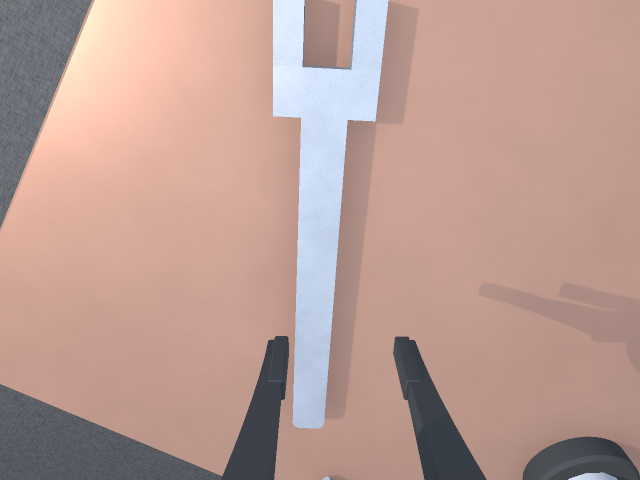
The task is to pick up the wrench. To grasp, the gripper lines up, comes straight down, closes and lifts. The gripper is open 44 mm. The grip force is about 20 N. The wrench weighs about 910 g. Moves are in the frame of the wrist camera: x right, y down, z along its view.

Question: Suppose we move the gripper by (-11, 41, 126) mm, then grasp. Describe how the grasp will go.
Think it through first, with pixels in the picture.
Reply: Open fingertips: (286, 356) and (347, 356)
Their height above the table: 6 mm
Way in: clear.
The fingers overlap it by 8 mm from their tips.
Width at the pads: 24 mm
Once gripped, the pads press on it head-on.
Weight: about 910 g
Center of mass: (317, 242), 94 mm horizontally from the middle of where it's gripped
That's more twist than the pads can resist.
Answer: It swings in the fingers, since they grip too far from its center of mass.

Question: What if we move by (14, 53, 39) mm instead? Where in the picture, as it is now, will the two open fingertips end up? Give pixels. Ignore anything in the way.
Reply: (322, 428) and (407, 428)

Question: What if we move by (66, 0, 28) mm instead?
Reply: (428, 330) and (518, 330)

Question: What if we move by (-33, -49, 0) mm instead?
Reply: (210, 228) and (315, 228)

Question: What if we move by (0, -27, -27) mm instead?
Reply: (283, 288) and (407, 288)

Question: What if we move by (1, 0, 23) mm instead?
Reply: (295, 332) and (387, 332)

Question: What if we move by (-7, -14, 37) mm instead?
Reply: (280, 298) and (367, 298)

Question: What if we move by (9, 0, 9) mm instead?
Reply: (309, 339) and (409, 339)

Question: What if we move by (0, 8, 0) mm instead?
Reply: (288, 363) and (393, 363)
